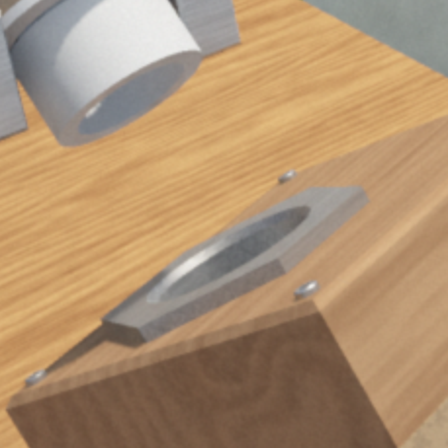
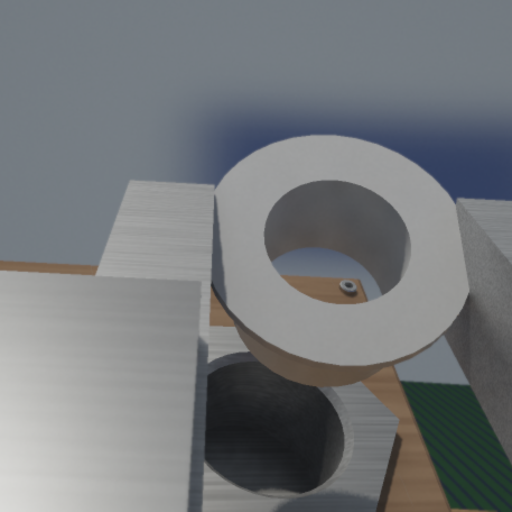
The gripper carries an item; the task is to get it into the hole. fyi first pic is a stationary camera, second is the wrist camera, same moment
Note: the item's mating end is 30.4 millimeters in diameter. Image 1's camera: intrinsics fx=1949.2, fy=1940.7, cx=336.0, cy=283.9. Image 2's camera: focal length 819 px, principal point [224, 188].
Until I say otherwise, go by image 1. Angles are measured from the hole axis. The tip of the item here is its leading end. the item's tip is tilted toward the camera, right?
yes
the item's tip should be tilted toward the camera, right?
no
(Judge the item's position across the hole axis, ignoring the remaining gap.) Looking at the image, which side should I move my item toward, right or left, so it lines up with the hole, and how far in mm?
Right, 1.2 mm
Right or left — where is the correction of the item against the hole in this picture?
Right
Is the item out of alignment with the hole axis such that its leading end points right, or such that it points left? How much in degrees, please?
3 degrees right
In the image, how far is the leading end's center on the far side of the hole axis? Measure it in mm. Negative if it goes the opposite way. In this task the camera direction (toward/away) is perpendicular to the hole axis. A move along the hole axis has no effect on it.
0.5
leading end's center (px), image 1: [131, 99]
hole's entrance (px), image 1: [228, 253]
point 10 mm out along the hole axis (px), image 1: [201, 206]
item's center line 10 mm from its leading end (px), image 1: [101, 53]
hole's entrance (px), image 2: [268, 418]
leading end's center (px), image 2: [319, 302]
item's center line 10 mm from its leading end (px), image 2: [327, 272]
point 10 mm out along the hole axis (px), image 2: [281, 385]
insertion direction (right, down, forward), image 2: [-0.20, 0.79, 0.58]
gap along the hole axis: 33.2 mm
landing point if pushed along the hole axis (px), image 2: [272, 424]
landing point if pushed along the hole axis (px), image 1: [222, 256]
